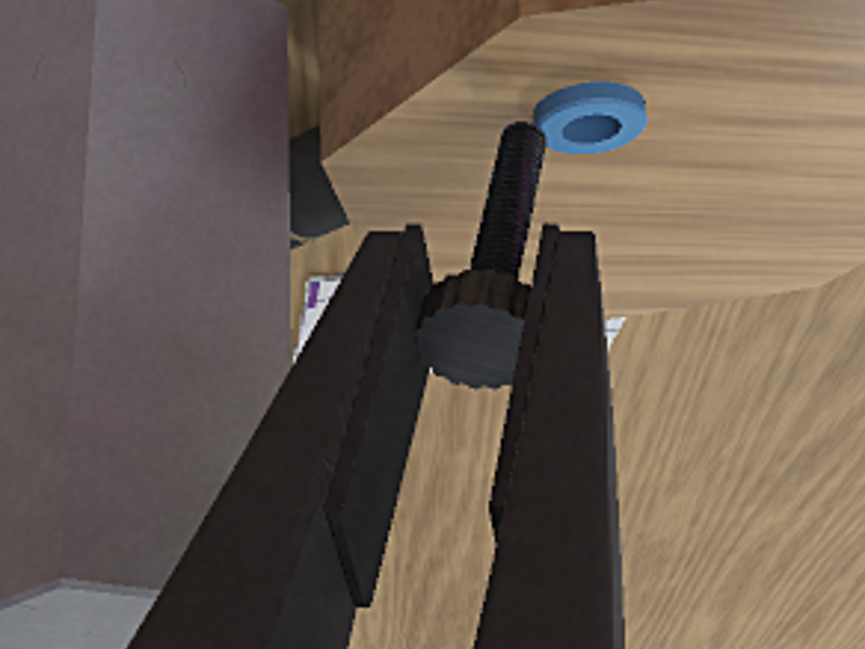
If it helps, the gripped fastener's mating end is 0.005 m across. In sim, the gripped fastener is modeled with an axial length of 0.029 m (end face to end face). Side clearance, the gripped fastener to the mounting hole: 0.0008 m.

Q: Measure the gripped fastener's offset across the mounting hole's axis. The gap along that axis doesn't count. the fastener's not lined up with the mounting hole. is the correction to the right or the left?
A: to the right
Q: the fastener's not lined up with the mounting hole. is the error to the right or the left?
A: to the left
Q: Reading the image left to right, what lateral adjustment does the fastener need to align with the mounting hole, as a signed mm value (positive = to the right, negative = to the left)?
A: +7.3 mm
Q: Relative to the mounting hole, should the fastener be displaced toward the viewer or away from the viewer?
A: Away from the viewer
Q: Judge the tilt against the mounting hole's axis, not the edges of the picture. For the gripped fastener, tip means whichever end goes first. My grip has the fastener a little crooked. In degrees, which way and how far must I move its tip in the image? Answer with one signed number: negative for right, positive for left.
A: 11°
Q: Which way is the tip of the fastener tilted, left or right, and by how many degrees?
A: Right, 11 degrees
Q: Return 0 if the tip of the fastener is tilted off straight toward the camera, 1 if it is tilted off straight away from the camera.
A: 1
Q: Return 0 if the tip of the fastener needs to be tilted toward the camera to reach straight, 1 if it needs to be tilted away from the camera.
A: 0
